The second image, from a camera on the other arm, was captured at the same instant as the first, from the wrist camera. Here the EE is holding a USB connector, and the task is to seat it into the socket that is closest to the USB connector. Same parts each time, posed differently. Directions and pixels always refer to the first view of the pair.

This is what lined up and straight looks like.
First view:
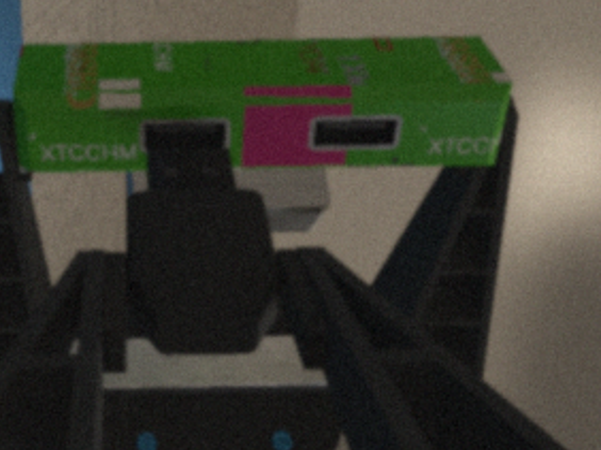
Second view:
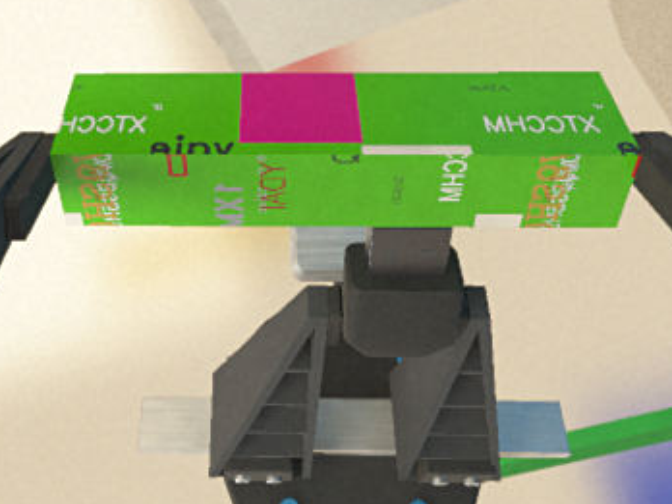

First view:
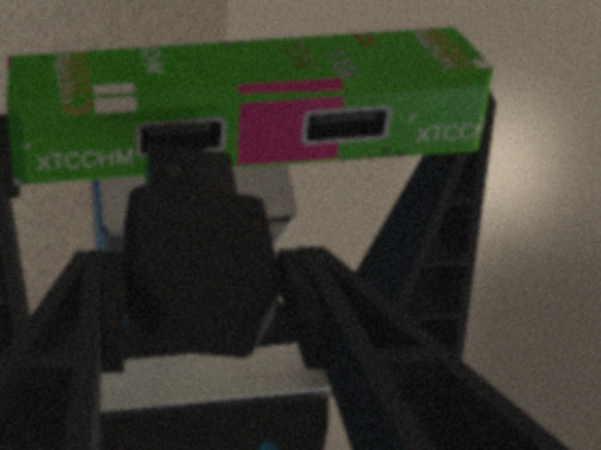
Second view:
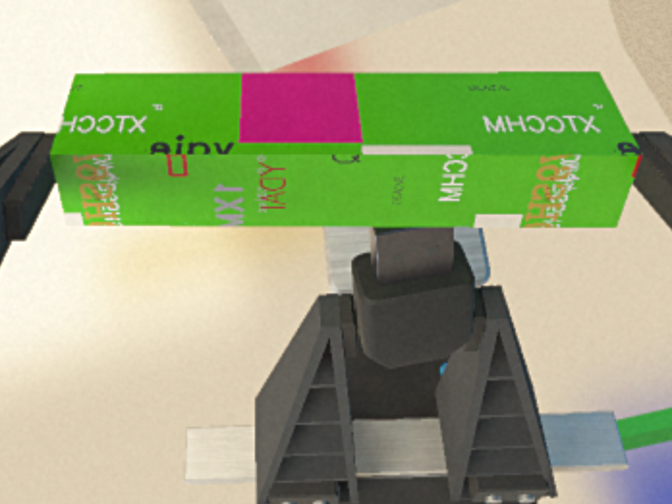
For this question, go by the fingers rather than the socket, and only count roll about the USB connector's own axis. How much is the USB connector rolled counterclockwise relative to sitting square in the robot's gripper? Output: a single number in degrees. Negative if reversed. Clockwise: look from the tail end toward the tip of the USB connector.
-9
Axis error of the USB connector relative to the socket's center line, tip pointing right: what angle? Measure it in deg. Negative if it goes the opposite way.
+6
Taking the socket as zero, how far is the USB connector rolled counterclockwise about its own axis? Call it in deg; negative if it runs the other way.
-9
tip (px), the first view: (187, 159)
